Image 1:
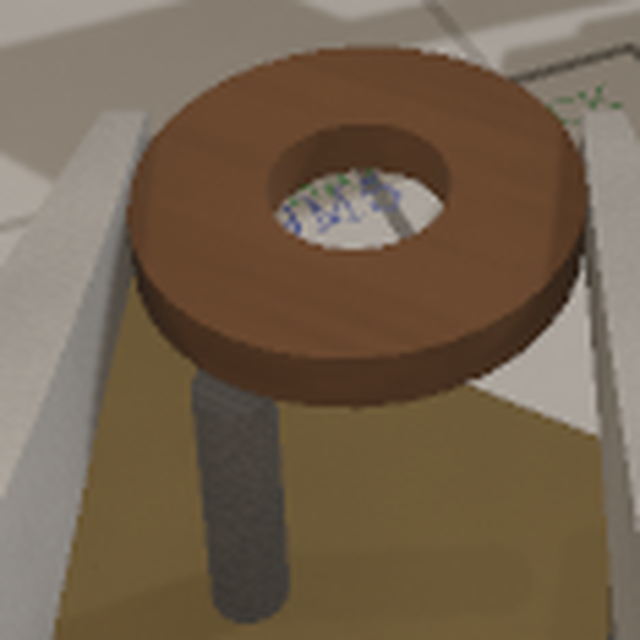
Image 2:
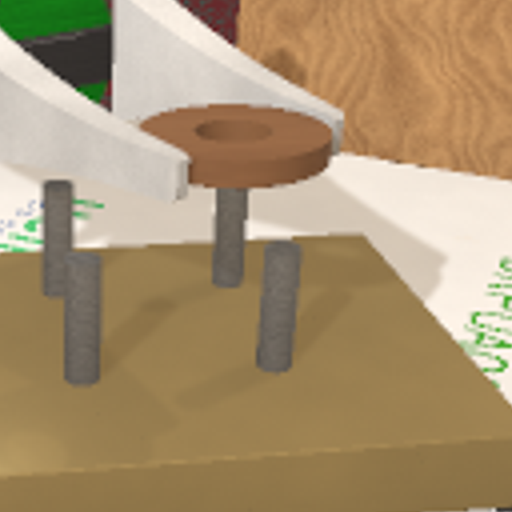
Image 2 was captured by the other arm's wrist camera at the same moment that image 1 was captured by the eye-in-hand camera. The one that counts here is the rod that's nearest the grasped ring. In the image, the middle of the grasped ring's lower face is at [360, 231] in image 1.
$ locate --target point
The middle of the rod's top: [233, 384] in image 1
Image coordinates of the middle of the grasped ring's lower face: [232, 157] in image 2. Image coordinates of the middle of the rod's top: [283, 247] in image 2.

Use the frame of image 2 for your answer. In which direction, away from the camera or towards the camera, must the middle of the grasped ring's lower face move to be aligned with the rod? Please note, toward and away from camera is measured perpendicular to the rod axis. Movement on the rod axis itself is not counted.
away
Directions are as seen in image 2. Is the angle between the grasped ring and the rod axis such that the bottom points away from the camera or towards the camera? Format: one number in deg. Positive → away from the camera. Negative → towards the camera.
-2
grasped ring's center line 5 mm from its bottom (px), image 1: [359, 198]
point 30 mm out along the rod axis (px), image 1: [217, 193]
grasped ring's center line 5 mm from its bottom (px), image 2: [233, 139]
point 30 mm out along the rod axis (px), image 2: [292, 145]
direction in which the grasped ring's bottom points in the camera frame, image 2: [0.02, 0.90, 0.44]
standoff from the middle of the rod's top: 28.6 mm
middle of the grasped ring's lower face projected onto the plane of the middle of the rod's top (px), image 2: [226, 256]
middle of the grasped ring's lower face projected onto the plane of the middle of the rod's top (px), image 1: [367, 415]
